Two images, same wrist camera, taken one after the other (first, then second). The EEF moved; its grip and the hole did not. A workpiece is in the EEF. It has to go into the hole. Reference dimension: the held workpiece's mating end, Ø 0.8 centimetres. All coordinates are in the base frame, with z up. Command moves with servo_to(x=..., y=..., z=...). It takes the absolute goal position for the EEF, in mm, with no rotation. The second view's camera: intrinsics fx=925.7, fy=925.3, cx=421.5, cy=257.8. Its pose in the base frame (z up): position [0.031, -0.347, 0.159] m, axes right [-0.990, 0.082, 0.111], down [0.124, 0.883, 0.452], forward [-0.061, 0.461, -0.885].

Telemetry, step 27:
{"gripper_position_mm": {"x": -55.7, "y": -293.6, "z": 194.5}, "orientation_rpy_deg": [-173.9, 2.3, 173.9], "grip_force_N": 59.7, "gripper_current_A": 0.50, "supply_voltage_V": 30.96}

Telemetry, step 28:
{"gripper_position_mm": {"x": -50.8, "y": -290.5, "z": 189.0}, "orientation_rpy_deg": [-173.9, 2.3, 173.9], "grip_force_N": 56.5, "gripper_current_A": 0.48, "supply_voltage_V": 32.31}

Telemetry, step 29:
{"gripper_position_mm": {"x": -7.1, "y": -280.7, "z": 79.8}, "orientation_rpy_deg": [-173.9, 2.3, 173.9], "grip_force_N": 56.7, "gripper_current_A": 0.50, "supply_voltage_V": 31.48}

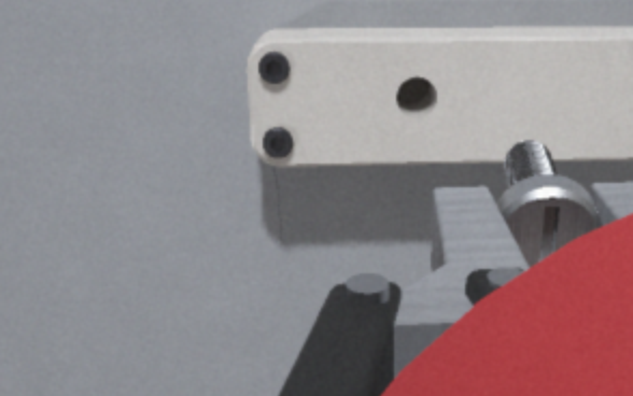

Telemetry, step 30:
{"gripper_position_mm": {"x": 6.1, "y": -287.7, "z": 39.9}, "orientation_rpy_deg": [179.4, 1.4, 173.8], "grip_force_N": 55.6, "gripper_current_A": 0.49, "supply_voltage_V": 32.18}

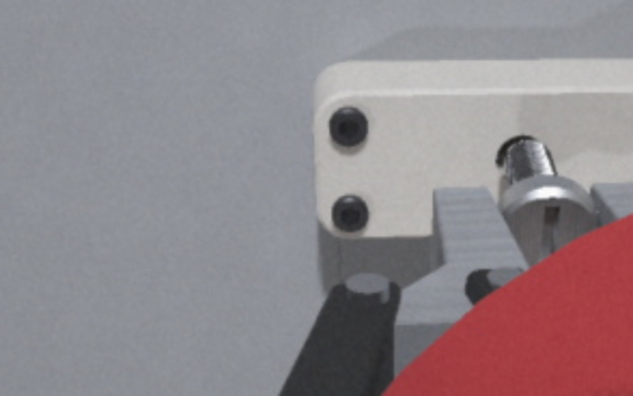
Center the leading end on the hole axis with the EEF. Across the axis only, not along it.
servo_to(x=6.6, y=-287.0, z=39.9)
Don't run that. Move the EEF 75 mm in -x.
servo_to(x=-68.9, y=-287.7, z=39.9)
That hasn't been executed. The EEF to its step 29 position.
servo_to(x=-7.1, y=-280.7, z=79.8)
